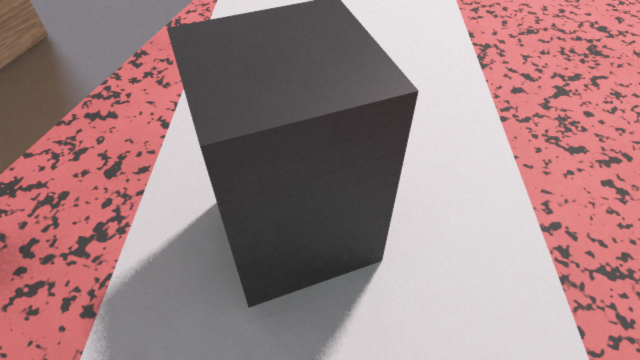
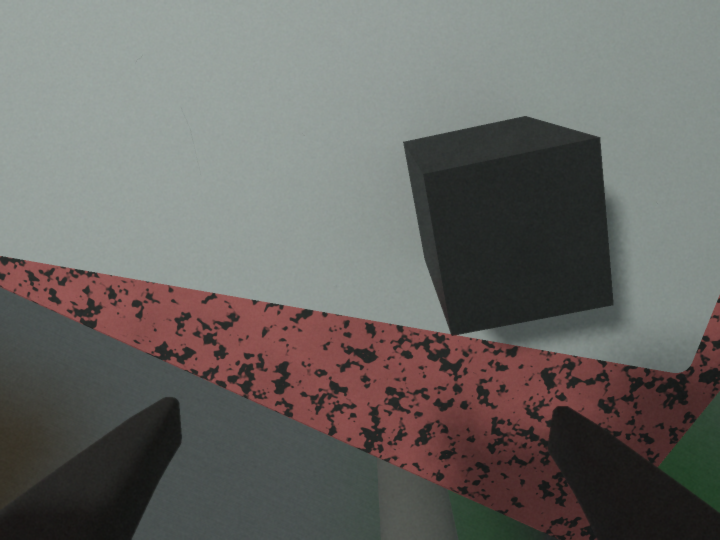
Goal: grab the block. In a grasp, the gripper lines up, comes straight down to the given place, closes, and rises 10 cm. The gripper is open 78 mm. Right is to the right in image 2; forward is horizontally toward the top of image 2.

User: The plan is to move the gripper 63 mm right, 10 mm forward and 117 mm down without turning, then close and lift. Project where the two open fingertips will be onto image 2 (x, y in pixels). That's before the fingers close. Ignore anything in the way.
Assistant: (423, 231) and (622, 236)

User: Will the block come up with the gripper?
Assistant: Yes

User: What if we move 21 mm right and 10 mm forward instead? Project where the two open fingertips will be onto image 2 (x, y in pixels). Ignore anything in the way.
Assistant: (280, 379) and (658, 388)

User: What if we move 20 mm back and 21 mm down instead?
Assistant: (210, 442) and (517, 448)
